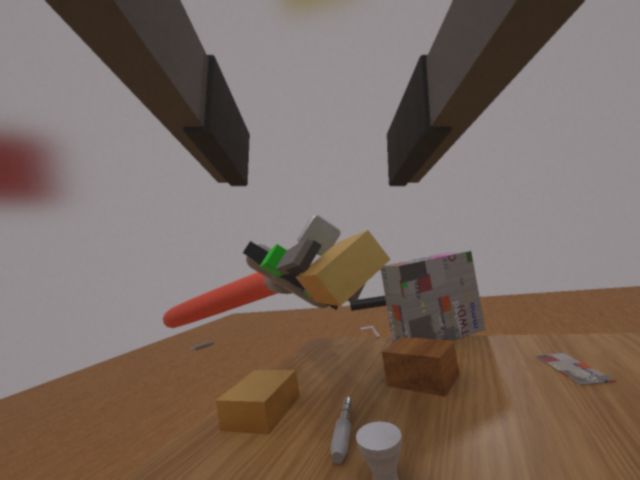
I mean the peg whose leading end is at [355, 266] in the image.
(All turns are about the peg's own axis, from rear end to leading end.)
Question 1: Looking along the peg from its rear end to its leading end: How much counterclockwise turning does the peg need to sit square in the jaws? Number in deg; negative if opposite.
-20
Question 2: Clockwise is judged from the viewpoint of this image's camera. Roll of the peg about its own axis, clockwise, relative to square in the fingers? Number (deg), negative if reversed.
20
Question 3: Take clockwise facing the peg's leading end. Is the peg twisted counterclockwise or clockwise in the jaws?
Clockwise
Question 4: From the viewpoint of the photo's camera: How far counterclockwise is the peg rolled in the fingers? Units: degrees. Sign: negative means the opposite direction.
-20
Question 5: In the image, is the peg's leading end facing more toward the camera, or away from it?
Toward
